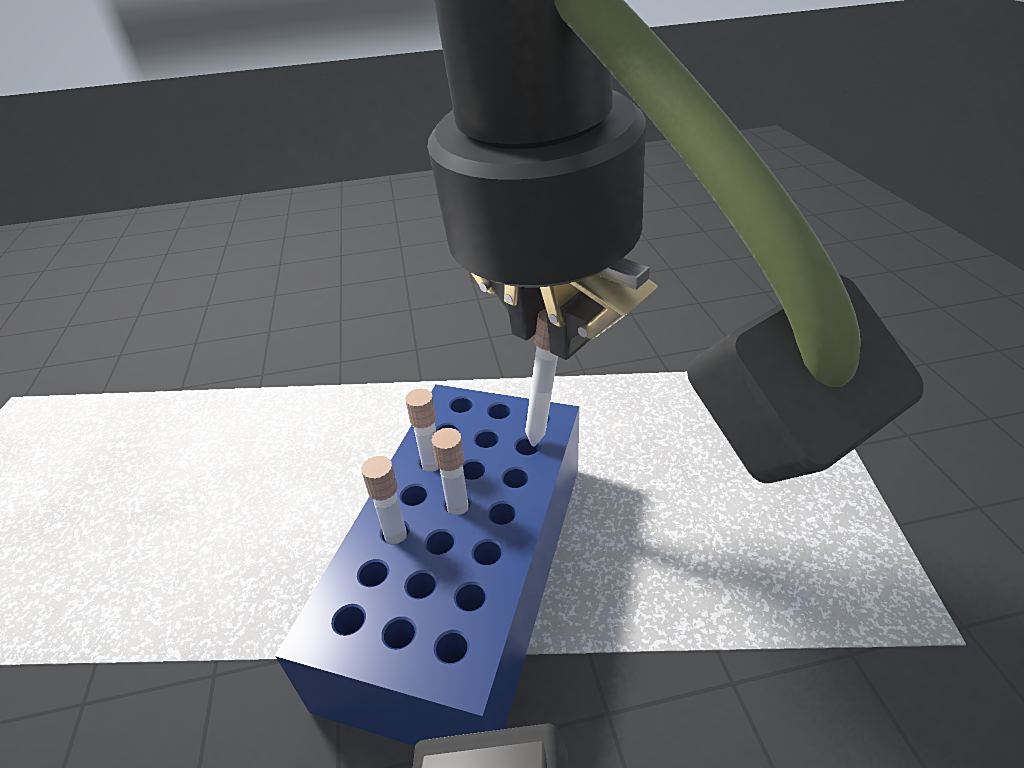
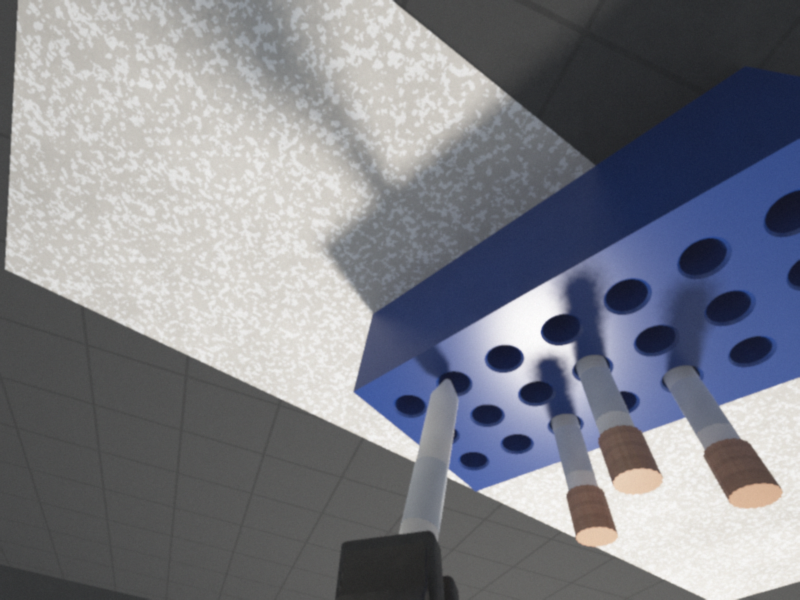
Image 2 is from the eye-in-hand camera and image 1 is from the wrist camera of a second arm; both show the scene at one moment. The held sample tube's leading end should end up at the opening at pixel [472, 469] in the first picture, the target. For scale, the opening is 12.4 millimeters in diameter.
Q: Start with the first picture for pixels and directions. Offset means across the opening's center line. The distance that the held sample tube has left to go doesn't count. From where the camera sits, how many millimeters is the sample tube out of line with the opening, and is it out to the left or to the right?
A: 31.9 mm, to the right
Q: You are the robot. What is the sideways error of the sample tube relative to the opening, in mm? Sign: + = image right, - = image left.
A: +31.9 mm
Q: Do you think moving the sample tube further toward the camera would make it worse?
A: No
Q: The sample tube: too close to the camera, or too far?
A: Too far
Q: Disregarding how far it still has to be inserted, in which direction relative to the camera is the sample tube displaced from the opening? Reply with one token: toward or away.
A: away
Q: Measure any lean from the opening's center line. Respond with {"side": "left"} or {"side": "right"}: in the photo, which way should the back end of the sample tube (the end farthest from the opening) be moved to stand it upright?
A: {"side": "left"}
